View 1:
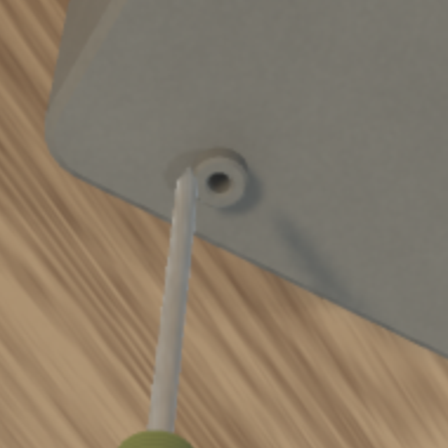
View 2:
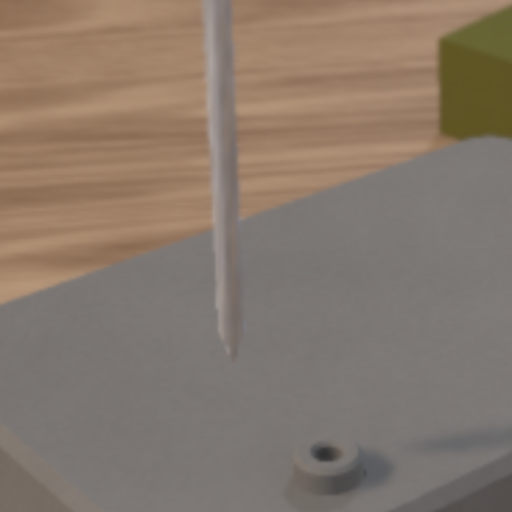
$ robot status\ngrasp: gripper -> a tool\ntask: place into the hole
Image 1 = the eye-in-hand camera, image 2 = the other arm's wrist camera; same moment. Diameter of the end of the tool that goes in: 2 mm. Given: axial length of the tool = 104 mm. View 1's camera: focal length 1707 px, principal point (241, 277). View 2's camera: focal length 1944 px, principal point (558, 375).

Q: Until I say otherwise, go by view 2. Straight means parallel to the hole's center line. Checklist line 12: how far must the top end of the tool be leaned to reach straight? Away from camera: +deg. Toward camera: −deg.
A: 3°
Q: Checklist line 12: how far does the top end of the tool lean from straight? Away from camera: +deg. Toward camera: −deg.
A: -3°
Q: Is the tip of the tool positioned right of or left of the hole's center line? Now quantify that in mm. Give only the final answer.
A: 7.2 mm left
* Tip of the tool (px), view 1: (189, 168)
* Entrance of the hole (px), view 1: (219, 184)
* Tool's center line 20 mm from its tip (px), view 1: (175, 293)
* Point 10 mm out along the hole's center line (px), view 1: (218, 237)
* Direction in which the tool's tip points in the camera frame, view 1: [0.03, -0.58, 0.82]
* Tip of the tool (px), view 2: (232, 362)
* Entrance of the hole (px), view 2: (328, 451)
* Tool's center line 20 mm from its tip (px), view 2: (222, 136)
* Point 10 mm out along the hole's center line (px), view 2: (323, 346)
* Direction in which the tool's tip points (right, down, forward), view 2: [-0.06, 0.82, 0.57]
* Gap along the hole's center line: 8.7 mm
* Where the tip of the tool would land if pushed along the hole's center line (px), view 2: (239, 452)
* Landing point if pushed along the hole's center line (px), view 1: (191, 124)
